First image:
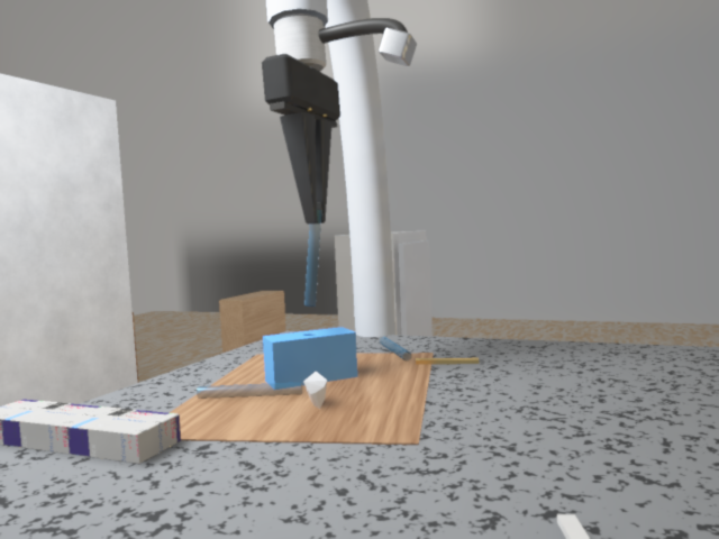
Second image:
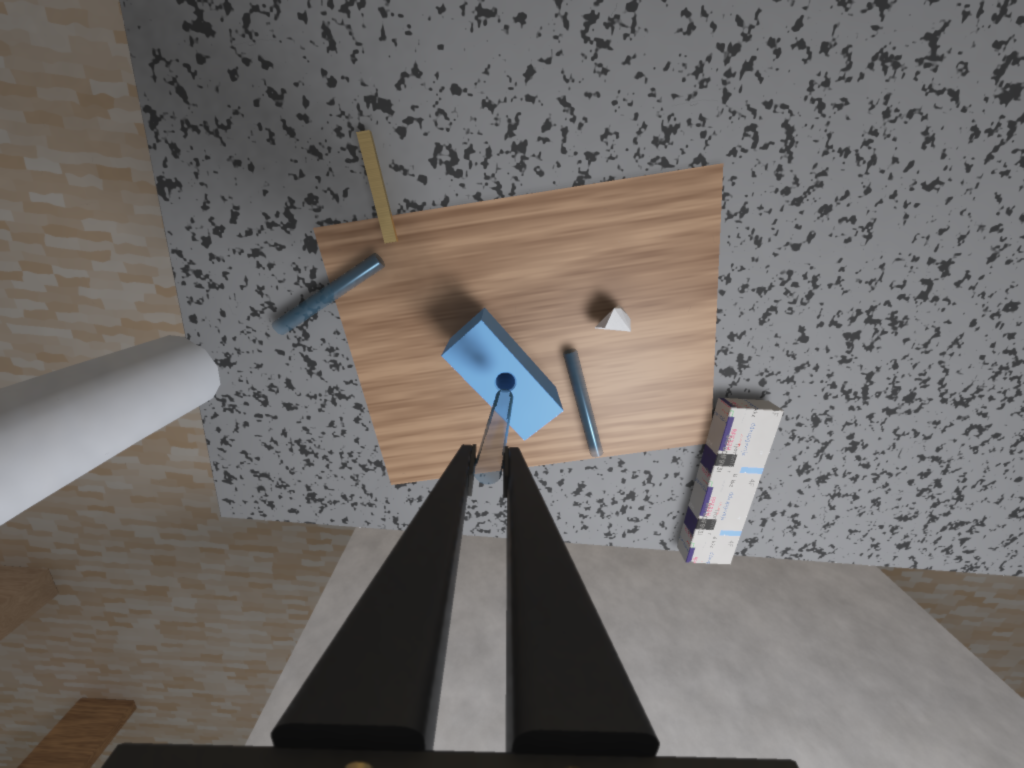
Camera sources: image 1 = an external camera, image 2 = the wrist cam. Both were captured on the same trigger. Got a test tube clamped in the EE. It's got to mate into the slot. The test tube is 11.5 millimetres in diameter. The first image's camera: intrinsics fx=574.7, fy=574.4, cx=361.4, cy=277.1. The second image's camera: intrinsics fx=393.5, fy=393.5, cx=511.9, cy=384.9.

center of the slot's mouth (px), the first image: [310, 334]
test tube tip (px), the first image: [310, 305]
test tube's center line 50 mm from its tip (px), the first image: [313, 256]
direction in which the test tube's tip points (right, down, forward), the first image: [-0.07, 1.00, 0.06]
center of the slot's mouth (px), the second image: [505, 382]
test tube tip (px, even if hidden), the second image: [504, 397]
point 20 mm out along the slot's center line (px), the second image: [505, 392]
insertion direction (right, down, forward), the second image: [-0.01, -0.36, 0.93]
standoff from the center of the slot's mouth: 29 mm
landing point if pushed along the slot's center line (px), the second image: [504, 380]
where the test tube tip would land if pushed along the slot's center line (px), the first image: [311, 334]
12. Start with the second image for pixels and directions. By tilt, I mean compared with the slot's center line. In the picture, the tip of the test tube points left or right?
right
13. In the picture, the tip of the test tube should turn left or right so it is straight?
left
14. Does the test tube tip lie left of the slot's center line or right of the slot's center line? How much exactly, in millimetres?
0 mm
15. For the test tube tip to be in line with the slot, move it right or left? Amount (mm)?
0 mm
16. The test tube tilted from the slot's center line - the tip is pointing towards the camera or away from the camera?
away
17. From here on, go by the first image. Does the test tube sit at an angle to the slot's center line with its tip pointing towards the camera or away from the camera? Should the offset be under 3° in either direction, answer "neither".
neither
